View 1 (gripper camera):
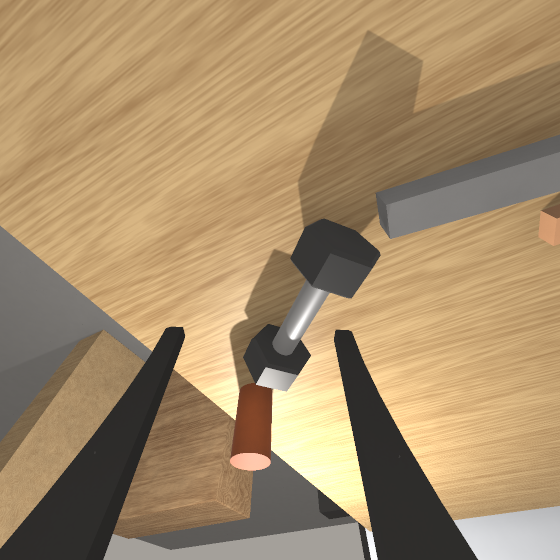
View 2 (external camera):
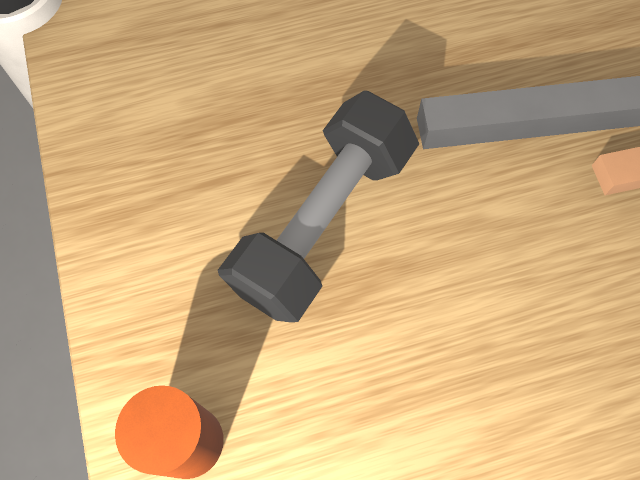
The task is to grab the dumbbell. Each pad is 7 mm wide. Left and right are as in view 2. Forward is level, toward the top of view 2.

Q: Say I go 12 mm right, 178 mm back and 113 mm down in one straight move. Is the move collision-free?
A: No
